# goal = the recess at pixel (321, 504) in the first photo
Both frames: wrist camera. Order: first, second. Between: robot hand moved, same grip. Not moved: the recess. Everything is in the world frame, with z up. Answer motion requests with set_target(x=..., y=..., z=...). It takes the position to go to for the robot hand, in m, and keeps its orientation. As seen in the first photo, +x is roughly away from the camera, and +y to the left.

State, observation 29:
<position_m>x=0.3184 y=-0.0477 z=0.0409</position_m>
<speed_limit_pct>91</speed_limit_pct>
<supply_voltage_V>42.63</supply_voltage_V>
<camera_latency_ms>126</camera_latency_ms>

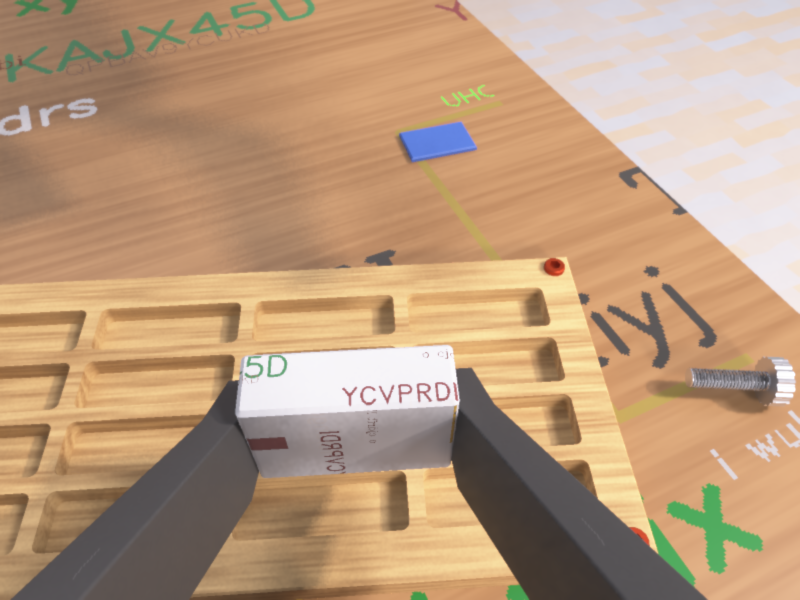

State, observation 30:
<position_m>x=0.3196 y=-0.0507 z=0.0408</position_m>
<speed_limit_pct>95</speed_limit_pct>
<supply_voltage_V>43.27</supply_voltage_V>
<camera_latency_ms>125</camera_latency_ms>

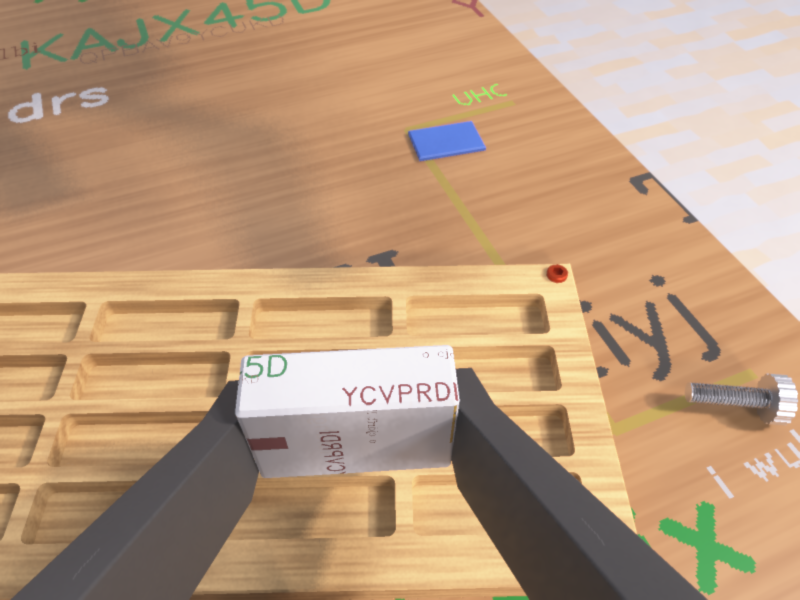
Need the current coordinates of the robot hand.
x=0.3196 y=-0.0507 z=0.0408
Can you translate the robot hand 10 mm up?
set_target(x=0.3196, y=-0.0507, z=0.0508)
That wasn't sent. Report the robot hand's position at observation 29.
x=0.3184 y=-0.0477 z=0.0409
